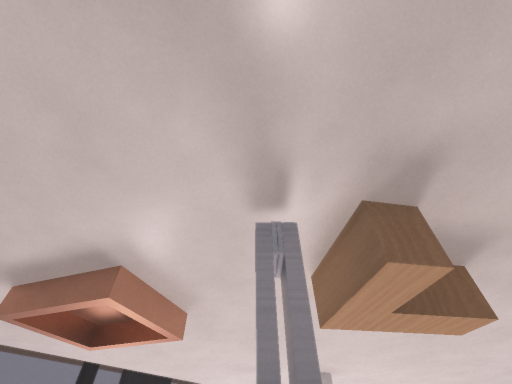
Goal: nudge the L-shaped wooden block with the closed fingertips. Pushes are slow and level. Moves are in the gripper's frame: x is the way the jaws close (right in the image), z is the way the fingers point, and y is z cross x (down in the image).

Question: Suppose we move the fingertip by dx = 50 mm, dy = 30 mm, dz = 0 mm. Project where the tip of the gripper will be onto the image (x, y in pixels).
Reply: [361, 267]

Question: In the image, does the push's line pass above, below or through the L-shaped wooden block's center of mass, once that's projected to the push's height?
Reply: Through it

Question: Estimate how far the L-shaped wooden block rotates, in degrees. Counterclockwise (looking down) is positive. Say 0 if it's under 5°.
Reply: 0

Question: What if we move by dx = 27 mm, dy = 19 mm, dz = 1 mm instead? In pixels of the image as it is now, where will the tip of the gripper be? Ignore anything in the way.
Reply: [324, 254]

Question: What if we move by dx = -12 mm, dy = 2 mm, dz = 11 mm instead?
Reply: [249, 218]

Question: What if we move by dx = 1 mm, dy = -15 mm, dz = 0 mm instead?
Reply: [279, 213]

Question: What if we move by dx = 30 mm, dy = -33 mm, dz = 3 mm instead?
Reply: [358, 176]
